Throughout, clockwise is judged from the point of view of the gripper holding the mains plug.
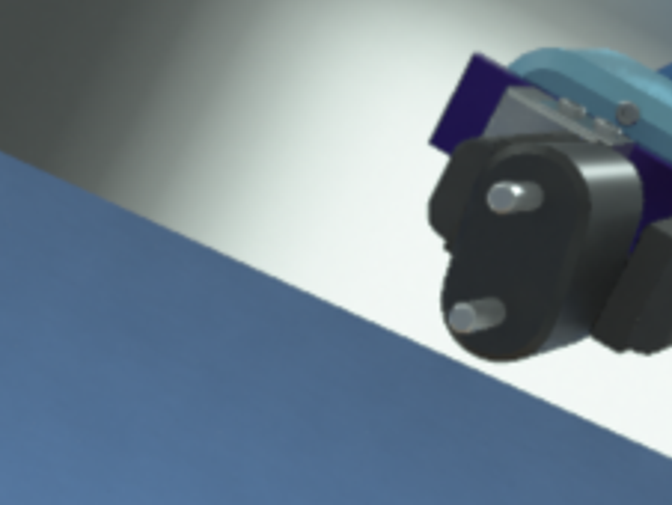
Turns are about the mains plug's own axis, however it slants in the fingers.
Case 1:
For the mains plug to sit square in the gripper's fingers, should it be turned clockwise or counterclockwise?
counterclockwise
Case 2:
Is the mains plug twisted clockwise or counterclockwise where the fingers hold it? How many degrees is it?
clockwise, 10°
